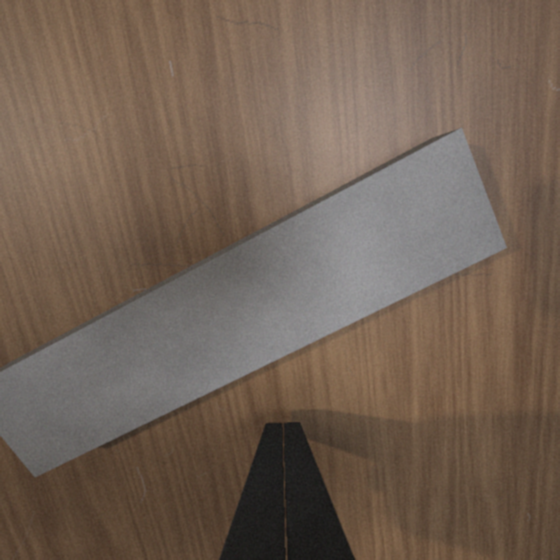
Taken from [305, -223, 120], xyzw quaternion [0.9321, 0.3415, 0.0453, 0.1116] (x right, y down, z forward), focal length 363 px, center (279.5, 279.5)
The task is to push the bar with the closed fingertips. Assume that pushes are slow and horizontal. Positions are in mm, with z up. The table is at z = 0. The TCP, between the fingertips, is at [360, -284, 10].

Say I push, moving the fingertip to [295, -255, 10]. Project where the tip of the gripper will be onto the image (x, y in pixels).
[182, 252]

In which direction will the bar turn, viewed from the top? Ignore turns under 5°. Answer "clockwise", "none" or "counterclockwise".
clockwise
